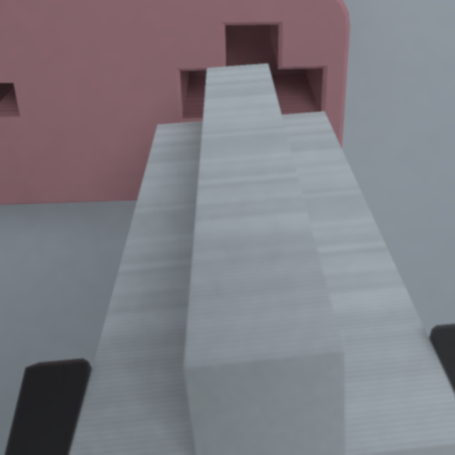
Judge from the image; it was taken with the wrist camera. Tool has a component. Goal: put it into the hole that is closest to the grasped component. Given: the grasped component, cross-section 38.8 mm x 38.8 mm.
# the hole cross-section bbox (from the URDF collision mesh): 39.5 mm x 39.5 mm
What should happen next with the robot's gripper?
Swing the component's tail end 3.5° away from the viewer, pivoting on its leading end. Turn it 3.3° clockwise, as seen from its tail end. Shift the component 3.4 mm to the right and 0.8 mm toward the viewer. Then slide it straight in.
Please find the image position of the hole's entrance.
(252, 94)
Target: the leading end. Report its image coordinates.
(243, 144)
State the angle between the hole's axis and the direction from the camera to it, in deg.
22.7°
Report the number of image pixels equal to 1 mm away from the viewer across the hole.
3.3
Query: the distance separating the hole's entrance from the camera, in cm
16.5 cm
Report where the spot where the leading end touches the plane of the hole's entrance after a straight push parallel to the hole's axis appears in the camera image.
(240, 98)
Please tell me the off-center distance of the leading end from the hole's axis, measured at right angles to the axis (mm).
3.5 mm
